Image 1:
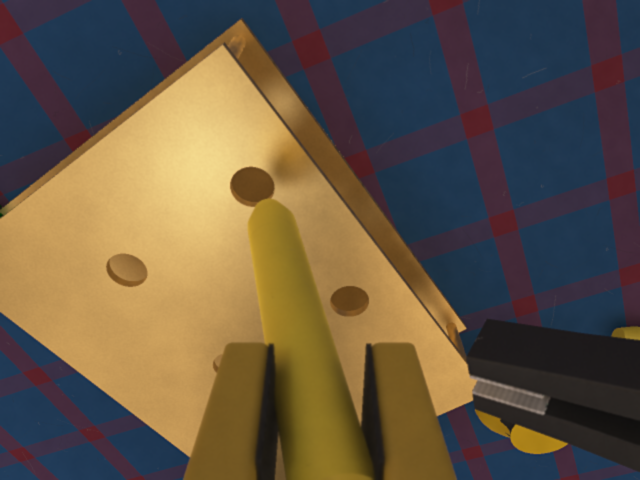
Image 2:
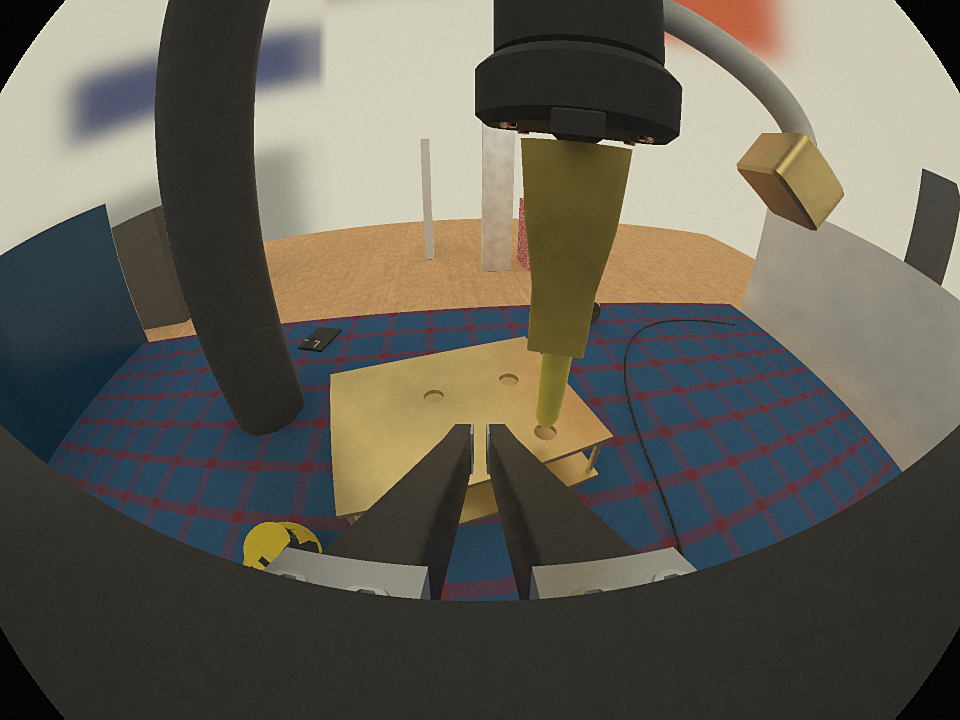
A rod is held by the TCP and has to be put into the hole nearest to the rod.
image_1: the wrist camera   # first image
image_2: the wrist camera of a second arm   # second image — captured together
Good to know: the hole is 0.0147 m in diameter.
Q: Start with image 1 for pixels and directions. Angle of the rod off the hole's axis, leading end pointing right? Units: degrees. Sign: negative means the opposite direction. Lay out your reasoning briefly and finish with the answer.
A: Leading end at (268, 212)
50 mm back along its center line: (293, 316)
If it were straight, that would be at (250, 319)
The difference has a component of 41.1 px right
At about 4.44 px/mm, that's 41.1 / 4.44 = 9.3 mm
Its rear end leans asin(9.3 / 50) = 11° that way, so its leading end points left
=> -11
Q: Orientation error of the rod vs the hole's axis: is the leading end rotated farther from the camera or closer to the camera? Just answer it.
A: Farther
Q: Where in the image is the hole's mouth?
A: (252, 187)
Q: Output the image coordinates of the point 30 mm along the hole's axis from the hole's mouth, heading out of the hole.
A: (240, 234)
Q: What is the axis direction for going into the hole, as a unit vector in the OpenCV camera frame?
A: [0.00, -0.53, 0.85]
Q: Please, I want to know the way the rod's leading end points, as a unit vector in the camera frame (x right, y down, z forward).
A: [-0.19, -0.52, 0.84]
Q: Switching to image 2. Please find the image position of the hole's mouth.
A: (545, 431)
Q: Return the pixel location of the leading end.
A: (545, 421)
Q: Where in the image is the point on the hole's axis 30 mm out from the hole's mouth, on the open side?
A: (552, 396)
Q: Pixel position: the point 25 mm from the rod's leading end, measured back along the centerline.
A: (550, 395)
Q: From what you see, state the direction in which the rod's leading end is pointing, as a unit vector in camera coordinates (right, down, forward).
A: [0.05, 0.70, 0.71]
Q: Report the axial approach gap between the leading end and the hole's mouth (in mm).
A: 15.0
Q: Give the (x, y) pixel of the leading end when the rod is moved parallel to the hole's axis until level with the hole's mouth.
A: (542, 438)
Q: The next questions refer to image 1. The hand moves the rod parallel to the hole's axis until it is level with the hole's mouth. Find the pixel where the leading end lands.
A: (272, 190)
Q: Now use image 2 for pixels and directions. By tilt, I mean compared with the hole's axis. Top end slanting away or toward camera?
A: toward
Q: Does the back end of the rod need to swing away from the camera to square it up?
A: Yes
